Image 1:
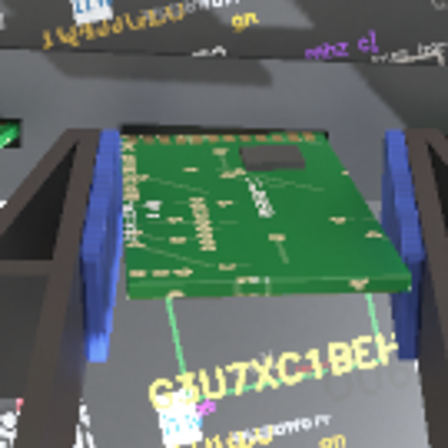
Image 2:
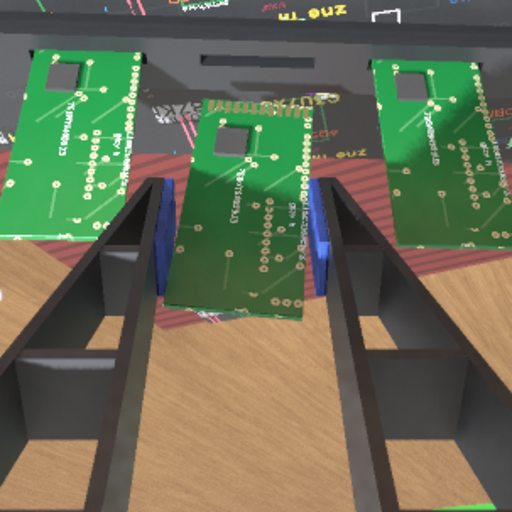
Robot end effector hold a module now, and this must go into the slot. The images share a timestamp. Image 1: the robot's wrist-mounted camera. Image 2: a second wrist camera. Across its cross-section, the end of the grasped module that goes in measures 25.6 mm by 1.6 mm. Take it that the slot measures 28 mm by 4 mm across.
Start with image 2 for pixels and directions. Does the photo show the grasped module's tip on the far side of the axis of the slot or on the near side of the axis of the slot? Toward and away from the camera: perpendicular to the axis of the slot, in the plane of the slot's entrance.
Far side
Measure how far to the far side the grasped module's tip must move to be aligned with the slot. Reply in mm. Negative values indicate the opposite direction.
-1.5
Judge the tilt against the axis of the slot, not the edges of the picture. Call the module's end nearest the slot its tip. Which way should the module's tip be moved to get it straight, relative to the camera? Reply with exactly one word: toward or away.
toward
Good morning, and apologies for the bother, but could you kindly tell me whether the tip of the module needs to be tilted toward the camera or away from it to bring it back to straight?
Toward
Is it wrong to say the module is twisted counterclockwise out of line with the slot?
No
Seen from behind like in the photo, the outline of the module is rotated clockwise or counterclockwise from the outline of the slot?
counterclockwise
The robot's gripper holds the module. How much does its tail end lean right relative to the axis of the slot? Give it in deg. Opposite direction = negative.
-5
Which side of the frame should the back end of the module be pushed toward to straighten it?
Right
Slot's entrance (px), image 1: (222, 141)
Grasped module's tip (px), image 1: (221, 140)
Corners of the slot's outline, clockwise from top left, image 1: (118, 122), (328, 130), (327, 160), (117, 152)
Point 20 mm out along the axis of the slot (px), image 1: (220, 159)
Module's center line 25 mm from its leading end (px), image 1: (239, 195)
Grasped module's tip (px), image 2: (258, 104)
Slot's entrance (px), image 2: (257, 61)
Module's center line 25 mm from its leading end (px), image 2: (248, 186)
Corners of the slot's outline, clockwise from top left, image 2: (199, 54), (316, 57), (314, 68), (200, 65)
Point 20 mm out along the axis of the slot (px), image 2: (258, 127)
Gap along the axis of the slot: 12.3 mm
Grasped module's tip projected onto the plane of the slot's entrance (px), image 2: (257, 65)
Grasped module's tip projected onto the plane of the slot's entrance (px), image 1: (222, 130)
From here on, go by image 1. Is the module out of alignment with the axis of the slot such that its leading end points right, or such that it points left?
Left
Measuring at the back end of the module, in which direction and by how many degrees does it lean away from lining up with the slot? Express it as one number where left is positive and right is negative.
-6°
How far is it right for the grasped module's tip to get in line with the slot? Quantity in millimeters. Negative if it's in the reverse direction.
0.0
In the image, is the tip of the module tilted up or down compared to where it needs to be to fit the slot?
up
